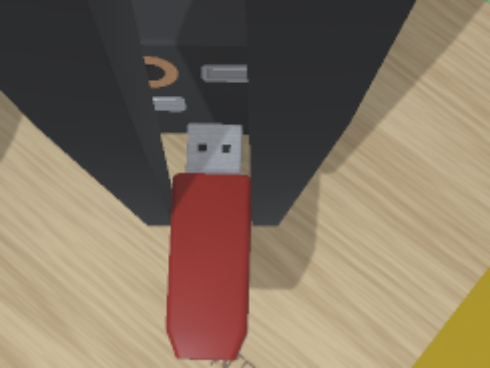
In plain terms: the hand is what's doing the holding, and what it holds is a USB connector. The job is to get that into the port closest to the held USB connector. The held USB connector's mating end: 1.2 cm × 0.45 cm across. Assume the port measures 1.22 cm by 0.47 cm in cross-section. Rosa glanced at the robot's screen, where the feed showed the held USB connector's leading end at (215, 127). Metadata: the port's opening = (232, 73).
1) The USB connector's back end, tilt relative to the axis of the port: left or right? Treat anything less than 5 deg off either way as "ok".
ok
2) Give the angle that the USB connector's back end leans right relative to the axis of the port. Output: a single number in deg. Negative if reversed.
-1
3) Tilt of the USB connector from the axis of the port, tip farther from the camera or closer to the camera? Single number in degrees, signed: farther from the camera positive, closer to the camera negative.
-9
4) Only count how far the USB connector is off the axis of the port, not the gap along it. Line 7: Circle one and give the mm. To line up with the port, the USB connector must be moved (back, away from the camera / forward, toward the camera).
Back, away from the camera, 3 mm
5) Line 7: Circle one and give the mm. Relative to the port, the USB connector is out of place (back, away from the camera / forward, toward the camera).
Forward, toward the camera, 3 mm
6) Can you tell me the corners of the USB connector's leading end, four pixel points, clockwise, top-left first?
(188, 122), (242, 124), (242, 131), (189, 129)
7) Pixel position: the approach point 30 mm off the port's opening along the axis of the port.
(231, 191)
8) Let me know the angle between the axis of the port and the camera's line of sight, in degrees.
58
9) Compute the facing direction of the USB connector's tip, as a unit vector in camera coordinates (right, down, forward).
[0.03, -0.99, 0.15]
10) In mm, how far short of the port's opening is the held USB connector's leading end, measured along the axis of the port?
16 mm
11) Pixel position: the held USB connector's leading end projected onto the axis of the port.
(232, 134)
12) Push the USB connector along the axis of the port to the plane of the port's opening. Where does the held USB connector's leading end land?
(216, 64)
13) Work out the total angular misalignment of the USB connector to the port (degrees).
9
